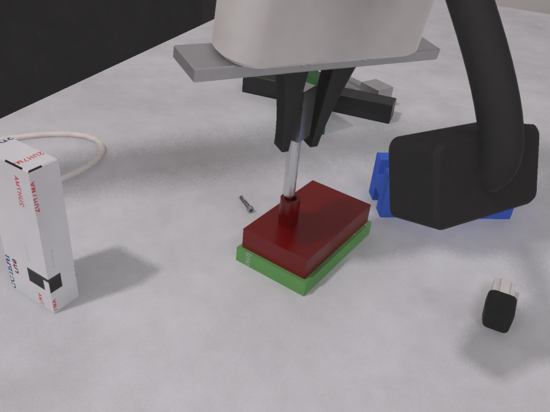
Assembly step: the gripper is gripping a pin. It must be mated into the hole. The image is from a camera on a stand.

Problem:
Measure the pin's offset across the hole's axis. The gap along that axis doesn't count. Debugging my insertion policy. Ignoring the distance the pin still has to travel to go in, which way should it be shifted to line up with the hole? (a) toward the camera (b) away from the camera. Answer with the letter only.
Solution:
b

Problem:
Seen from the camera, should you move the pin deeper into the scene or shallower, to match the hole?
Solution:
Deeper

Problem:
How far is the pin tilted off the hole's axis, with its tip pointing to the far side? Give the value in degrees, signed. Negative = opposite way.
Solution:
3
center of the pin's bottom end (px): (288, 197)
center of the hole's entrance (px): (290, 197)
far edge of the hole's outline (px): (291, 194)
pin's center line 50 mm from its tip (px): (297, 116)
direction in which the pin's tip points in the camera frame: [-0.07, 0.81, 0.59]
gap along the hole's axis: 2 mm
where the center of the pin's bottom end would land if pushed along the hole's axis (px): (288, 199)
